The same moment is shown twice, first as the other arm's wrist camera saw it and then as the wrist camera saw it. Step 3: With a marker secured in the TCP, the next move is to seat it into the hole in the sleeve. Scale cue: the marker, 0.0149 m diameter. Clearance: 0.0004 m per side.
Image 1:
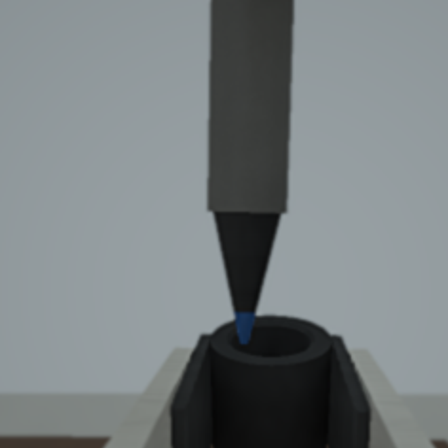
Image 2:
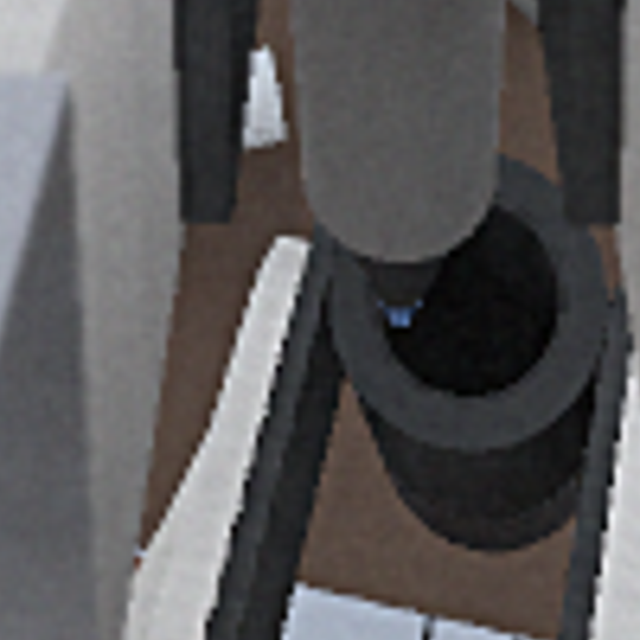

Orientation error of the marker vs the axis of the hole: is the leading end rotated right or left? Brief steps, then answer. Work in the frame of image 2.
Leading end at (399, 318)
30 mm back along its center line: (398, 129)
If it were straight, that would be at (369, 213)
The difference has a component of 30.4 px right
At about 13.48 px/mm, that's 30.4 / 13.48 = 2.3 mm
Its tail end leans asin(2.3 / 30) = 4° that way, so its leading end points left
Answer: left
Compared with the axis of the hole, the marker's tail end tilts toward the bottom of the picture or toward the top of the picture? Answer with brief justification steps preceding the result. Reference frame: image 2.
Leading end at (399, 318)
30 mm back along its center line: (398, 129)
If it were straight, that would be at (369, 213)
The difference has a component of 86.4 px toward the top of the picture
At about 14.03 px/mm, that's 86.4 / 14.03 = 6.2 mm
Its tail end leans asin(6.2 / 30) = 12° that way, so its leading end points toward the bottom of the picture
Answer: up
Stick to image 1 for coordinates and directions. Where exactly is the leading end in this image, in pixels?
(244, 343)
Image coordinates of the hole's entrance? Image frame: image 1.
(270, 337)
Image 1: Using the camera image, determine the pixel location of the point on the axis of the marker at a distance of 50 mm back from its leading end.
(250, 70)
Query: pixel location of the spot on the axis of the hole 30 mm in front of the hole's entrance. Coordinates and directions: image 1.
(272, 183)
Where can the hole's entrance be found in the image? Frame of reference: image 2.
(466, 292)
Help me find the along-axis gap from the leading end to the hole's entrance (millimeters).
0.3 mm
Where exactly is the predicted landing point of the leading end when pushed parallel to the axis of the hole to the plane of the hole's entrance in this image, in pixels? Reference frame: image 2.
(399, 319)
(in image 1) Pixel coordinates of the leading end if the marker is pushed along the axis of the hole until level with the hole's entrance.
(244, 344)
